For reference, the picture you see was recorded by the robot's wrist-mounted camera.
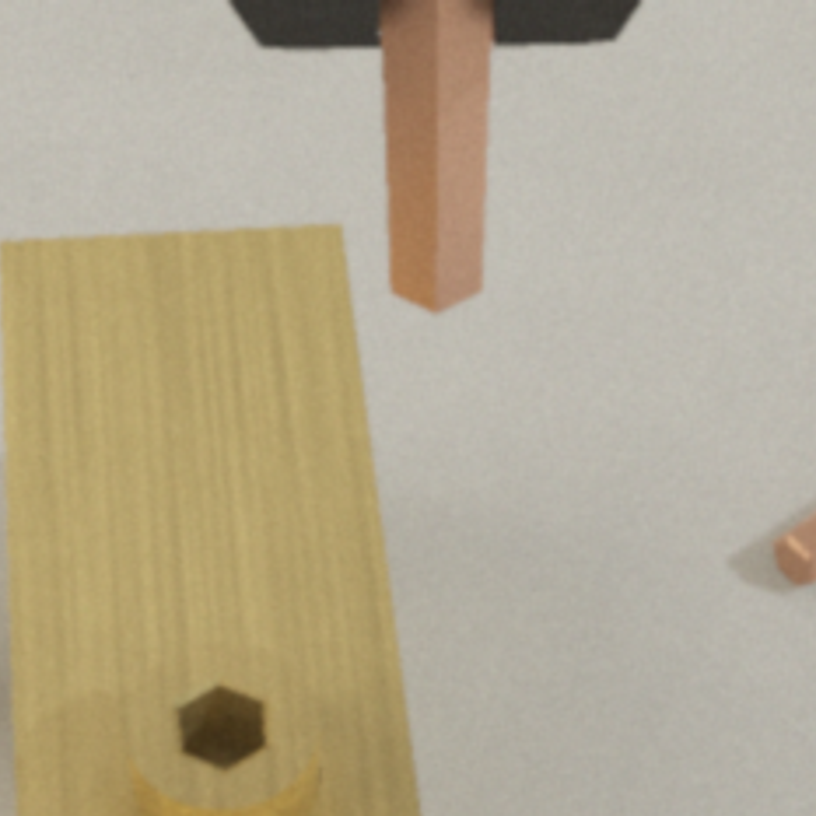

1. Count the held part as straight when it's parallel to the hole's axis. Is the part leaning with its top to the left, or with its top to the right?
Top to the left
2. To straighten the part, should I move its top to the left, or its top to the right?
Top to the right
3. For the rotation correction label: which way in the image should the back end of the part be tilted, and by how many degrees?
Right, 3°
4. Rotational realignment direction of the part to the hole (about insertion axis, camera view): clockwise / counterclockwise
counterclockwise
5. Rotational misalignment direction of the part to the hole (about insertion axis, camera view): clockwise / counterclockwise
clockwise
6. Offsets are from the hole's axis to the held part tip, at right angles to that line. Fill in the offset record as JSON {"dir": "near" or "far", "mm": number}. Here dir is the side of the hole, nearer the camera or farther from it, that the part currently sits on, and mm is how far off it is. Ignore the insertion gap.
{"dir": "far", "mm": 14.3}
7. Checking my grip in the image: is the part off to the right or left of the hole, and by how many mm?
Right, 13.6 mm
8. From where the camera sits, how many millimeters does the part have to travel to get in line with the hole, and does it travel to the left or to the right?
13.6 mm, to the left
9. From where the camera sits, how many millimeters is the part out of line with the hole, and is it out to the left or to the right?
13.6 mm, to the right
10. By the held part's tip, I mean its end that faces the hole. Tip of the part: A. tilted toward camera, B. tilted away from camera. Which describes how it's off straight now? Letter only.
B
